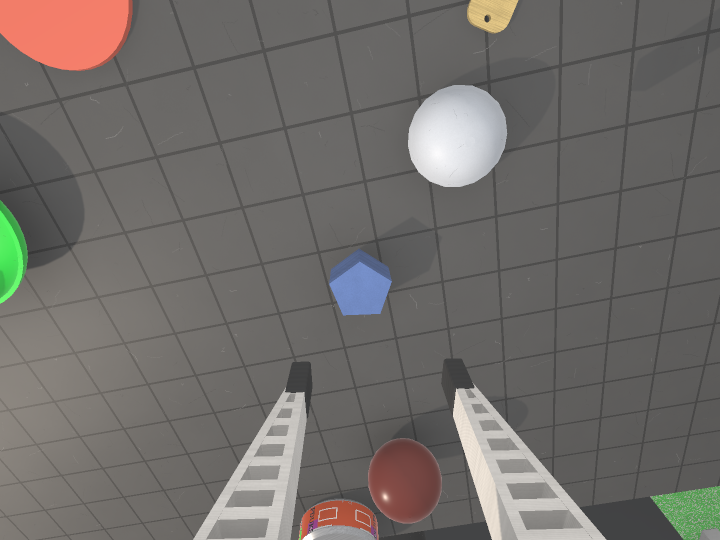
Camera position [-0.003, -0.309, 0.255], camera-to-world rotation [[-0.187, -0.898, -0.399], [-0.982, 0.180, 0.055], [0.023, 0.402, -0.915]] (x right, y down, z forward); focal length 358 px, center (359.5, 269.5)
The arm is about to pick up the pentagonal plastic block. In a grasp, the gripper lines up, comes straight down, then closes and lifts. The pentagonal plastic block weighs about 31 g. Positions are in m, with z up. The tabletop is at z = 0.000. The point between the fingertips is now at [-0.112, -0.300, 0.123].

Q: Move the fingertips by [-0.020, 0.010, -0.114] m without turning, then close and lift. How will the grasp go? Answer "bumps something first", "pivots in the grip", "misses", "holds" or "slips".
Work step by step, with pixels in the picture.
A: Open fingertips: [320, 298] and [398, 296]
Their height above the table: 0.009 m
Way in: clear.
The fingers overlap it by 0.017 m from their tips.
Width at the pads: 0.034 m
Once gripped, the pads press on it about 20° from head-on.
Weight: about 31 g
Center of mass: [360, 283], 0.015 m horizontally from the middle of where it's gripped
The pads can hold that.
Answer: holds
